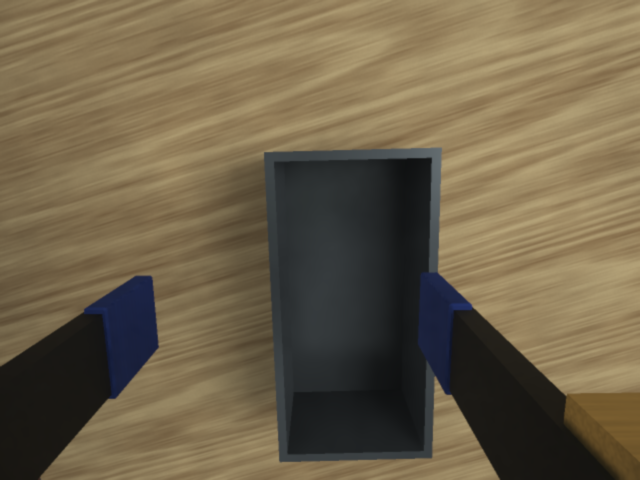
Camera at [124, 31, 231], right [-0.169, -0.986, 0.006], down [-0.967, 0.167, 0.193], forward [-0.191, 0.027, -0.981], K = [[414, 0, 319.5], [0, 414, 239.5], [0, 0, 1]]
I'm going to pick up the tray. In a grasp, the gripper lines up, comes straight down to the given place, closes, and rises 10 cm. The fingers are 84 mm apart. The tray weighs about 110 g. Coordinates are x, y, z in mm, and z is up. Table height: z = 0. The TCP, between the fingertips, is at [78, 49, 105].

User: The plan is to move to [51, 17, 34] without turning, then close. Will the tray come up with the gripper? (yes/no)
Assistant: no
